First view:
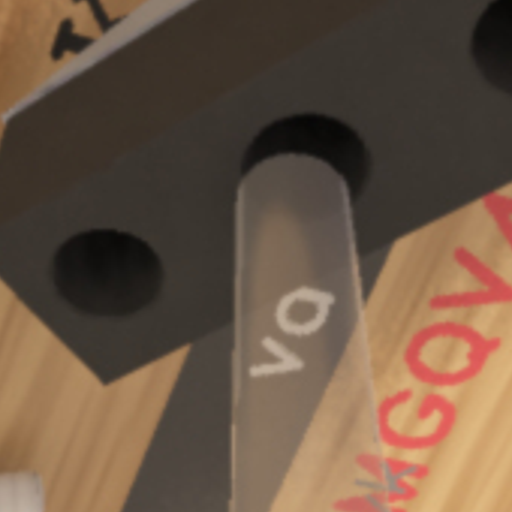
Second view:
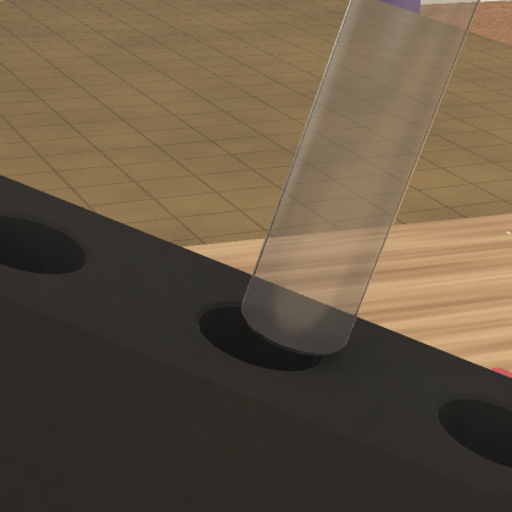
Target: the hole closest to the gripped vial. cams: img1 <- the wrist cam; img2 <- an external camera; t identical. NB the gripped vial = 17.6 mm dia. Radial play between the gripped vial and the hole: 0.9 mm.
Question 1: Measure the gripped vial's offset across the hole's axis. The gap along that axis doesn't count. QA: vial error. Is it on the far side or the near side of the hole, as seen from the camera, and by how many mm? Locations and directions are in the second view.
Far side, 2 mm
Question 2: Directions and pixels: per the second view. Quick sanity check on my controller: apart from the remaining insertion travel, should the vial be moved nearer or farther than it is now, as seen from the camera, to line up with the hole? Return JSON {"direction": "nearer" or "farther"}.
{"direction": "nearer"}
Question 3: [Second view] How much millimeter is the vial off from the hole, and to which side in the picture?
4 mm to the right
